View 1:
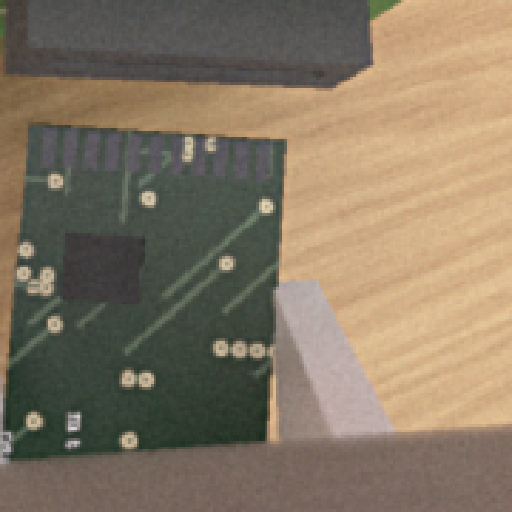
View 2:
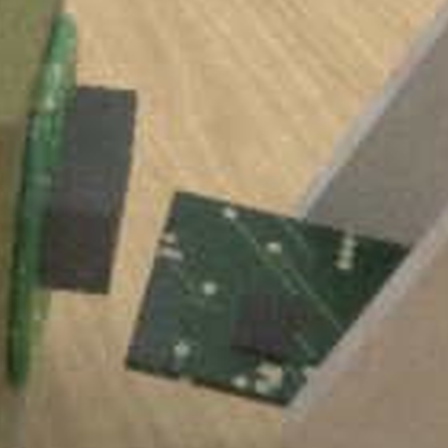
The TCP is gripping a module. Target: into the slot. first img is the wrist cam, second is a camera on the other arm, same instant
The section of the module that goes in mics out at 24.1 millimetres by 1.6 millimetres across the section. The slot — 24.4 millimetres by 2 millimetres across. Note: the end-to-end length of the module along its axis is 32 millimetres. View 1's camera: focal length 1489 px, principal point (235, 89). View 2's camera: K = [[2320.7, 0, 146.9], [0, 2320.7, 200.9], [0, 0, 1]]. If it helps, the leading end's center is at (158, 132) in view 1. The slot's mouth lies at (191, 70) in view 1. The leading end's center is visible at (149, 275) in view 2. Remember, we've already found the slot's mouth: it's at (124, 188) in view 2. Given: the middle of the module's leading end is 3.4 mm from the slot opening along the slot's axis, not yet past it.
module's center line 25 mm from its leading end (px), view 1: (137, 405)
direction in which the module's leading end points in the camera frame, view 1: [0.07, -0.98, 0.17]
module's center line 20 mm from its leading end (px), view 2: (337, 322)
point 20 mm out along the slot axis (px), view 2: (319, 208)
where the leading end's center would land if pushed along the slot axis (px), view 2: (116, 272)
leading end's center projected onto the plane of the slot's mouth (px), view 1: (157, 96)
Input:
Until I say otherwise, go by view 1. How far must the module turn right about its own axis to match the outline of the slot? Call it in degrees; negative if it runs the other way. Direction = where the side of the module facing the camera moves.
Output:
23
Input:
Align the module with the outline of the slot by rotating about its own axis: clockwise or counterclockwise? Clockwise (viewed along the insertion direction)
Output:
clockwise
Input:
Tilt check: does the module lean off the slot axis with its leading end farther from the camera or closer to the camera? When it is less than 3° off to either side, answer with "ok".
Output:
closer
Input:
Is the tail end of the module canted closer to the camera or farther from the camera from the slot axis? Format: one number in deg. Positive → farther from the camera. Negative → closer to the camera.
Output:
4
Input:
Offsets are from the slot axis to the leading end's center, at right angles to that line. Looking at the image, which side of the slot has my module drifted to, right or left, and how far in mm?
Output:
Left, 3.2 mm
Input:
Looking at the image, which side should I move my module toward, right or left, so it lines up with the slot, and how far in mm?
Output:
Right, 3.2 mm
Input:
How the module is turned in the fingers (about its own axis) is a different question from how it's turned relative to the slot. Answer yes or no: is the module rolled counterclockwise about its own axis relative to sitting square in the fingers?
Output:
yes
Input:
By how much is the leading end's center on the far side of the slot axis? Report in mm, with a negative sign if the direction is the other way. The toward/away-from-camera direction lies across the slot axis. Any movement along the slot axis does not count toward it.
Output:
9.1
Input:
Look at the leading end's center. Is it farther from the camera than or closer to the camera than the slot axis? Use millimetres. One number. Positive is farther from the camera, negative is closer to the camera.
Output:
9.1
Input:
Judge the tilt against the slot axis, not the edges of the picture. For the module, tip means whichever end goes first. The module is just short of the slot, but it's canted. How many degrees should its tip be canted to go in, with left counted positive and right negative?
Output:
+7°
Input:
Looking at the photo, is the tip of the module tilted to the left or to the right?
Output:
To the right.
